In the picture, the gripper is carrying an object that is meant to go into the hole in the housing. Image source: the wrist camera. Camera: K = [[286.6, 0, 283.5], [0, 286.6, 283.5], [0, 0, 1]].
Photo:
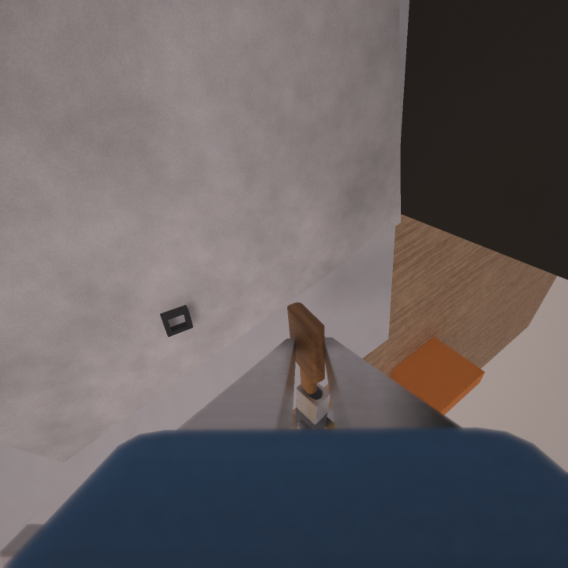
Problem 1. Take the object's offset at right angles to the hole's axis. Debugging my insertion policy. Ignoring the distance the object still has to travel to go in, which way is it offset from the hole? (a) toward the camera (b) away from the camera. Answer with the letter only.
b

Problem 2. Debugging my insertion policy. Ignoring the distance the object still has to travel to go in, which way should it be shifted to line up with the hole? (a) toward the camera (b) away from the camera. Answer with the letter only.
a

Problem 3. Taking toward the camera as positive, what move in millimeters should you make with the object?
1 mm

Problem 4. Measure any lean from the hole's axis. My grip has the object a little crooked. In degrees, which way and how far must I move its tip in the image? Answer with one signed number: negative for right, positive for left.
5°

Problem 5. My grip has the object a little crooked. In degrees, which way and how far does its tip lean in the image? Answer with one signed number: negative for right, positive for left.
-5°

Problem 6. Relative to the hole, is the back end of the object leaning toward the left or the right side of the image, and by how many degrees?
Toward the left side, 5 degrees

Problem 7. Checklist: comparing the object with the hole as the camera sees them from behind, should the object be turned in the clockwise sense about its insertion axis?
No

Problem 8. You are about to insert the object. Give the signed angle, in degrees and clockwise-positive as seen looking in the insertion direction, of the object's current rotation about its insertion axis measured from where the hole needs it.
+16°

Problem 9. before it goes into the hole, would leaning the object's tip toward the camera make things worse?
yes

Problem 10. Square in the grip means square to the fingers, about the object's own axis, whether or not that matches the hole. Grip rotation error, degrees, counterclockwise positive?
+29°

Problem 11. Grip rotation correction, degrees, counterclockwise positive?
-29°

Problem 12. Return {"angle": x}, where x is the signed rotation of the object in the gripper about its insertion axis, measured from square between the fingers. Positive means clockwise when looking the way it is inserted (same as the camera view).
{"angle": -29}

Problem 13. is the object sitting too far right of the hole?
no
